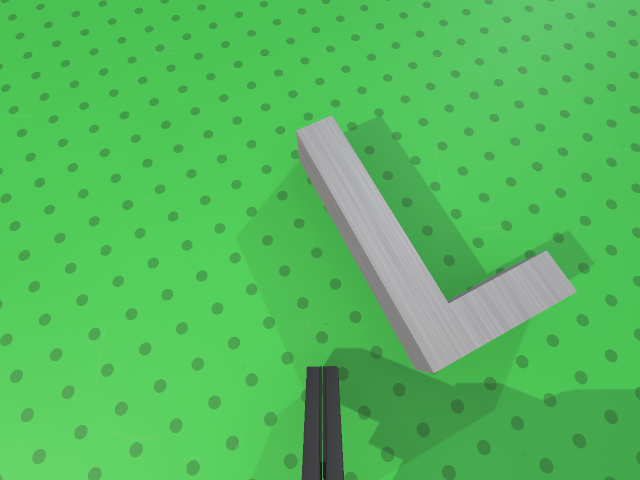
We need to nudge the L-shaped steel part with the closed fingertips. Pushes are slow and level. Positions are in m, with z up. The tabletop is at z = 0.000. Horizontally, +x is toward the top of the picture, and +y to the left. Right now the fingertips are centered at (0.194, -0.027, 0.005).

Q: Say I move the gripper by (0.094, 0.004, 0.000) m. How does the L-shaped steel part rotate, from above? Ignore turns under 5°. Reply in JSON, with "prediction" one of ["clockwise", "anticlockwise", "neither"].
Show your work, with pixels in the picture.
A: The push goes from (322, 378) to (311, 144).
In the picture, it goes mostly up.
The center of mass is at (406, 255). Projected to the push's height, it's at (403, 259).
The push's line passes left of the center of mass.
Pushing up, left of the center of mass, turns it clockwise.
Answer: {"prediction": "clockwise"}
